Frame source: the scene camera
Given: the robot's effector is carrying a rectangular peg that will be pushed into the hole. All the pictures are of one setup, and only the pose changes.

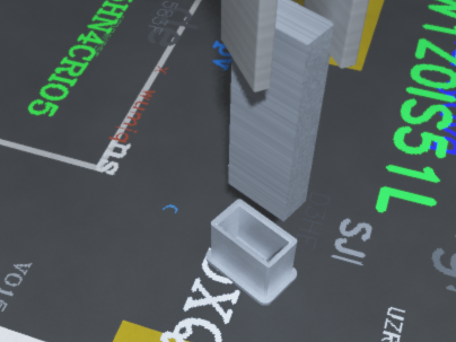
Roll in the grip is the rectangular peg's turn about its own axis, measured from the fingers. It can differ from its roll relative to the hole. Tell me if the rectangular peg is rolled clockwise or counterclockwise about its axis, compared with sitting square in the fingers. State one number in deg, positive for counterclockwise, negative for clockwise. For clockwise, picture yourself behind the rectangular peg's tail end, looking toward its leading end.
26
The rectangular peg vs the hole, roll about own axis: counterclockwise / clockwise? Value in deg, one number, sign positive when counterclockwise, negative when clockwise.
1
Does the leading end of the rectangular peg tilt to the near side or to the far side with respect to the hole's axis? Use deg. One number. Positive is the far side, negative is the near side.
0
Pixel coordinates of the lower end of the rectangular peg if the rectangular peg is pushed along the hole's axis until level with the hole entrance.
x=262, y=238
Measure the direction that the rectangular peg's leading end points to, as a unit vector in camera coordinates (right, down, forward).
[0.02, 0.62, 0.79]

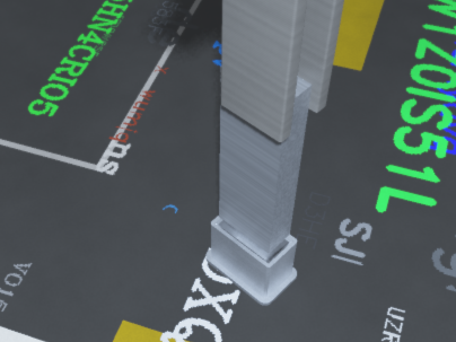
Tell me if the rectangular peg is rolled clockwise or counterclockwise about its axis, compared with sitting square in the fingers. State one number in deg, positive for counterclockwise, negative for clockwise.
0
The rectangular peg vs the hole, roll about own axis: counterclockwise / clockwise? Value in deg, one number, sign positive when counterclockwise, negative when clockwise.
0
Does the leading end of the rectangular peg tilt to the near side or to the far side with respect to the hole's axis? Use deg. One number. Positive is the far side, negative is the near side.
0
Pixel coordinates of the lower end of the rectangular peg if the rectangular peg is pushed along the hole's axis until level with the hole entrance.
x=253, y=231
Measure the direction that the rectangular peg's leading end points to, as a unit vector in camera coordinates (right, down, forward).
[0.02, 0.62, 0.79]

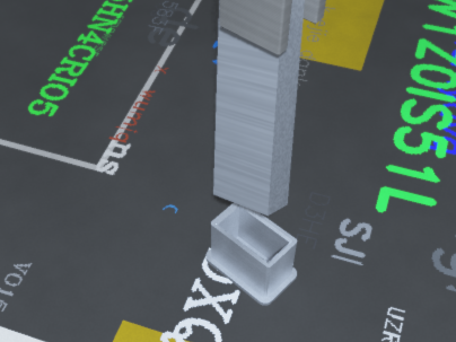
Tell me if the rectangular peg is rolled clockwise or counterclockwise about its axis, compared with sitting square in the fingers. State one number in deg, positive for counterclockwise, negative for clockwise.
2
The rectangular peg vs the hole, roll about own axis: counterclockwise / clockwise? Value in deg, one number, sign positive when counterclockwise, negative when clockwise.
3
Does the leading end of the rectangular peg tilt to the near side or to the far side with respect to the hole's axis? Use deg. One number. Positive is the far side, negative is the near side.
-25
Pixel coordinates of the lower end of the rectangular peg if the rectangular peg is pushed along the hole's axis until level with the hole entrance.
x=248, y=226
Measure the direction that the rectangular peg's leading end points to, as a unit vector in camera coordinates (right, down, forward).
[-0.01, 0.89, 0.45]

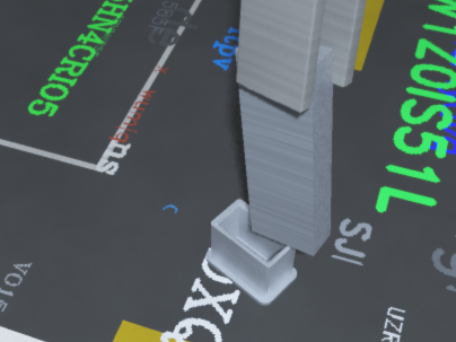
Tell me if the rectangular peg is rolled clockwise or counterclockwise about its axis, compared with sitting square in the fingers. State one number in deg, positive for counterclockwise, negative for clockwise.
8
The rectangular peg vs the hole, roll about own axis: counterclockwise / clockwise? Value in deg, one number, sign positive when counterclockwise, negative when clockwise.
9
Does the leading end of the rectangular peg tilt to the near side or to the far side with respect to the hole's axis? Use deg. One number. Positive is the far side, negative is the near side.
-8
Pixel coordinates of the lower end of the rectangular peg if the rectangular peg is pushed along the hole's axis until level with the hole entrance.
x=287, y=256
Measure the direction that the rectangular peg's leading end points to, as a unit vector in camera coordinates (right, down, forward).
[0.12, 0.73, 0.68]
